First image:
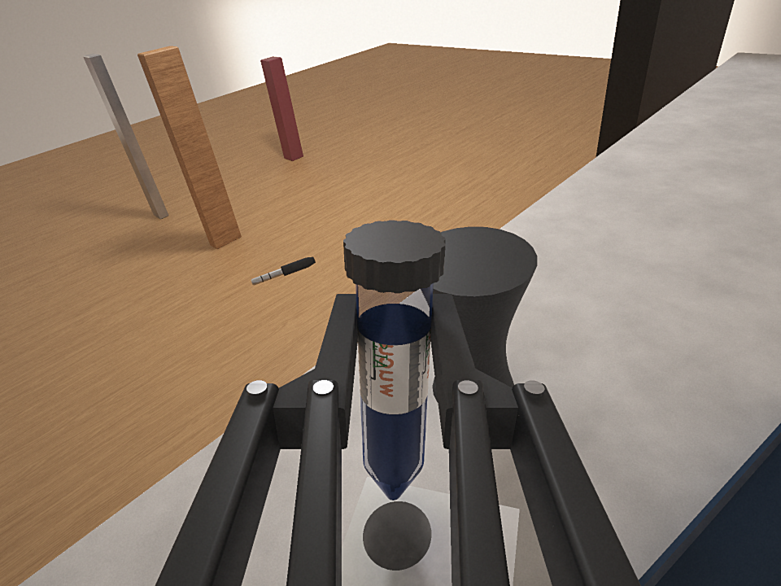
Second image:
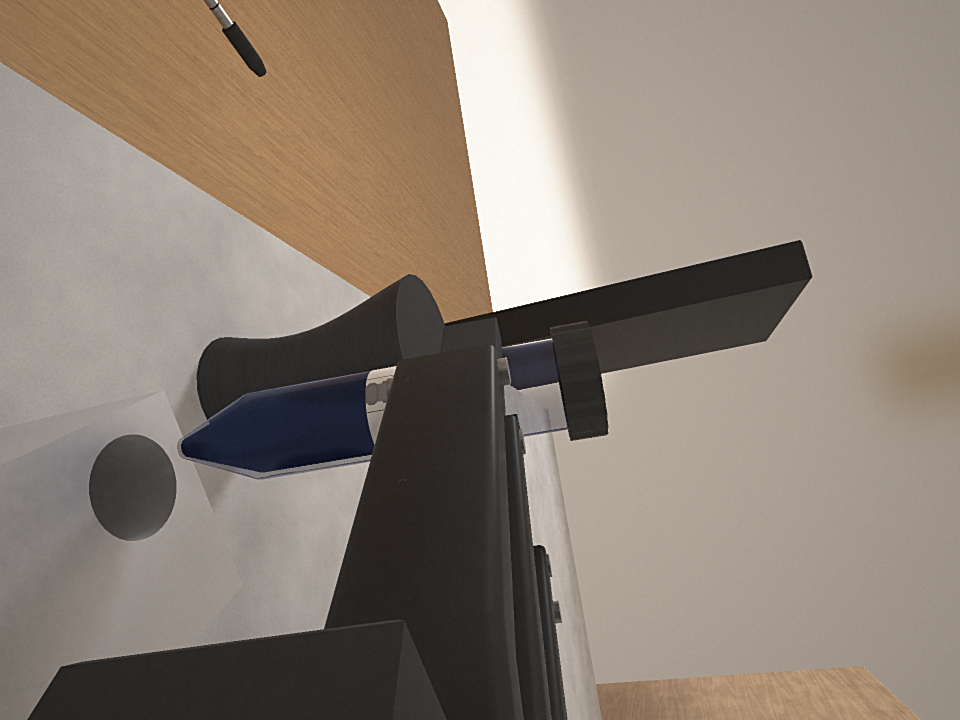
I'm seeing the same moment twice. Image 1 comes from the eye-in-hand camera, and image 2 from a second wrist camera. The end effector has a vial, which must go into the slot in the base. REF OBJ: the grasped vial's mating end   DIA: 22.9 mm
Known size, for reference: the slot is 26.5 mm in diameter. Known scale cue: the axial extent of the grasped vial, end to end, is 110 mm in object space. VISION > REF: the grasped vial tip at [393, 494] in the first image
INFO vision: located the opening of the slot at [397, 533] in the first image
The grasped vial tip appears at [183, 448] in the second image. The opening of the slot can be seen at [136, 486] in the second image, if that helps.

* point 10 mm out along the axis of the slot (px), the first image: [394, 520]
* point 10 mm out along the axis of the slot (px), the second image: [168, 480]
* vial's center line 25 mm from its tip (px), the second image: [272, 433]
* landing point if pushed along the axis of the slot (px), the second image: [162, 452]
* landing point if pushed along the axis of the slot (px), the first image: [395, 503]
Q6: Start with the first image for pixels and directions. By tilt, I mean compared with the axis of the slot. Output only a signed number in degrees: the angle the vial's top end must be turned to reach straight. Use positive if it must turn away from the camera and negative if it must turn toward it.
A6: -5
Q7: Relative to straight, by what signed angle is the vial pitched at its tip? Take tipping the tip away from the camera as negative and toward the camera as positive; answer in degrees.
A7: +5°
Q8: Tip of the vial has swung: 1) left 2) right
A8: 1
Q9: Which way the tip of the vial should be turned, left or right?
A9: It should be turned to the right.
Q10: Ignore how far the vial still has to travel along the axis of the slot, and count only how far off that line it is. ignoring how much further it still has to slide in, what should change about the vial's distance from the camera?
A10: make it closer
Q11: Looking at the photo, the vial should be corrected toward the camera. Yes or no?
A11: Yes
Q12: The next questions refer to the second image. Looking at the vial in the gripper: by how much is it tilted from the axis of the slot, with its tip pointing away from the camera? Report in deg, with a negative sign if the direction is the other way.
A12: -9
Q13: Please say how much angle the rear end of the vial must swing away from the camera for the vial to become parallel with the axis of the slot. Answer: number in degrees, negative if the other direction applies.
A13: -9
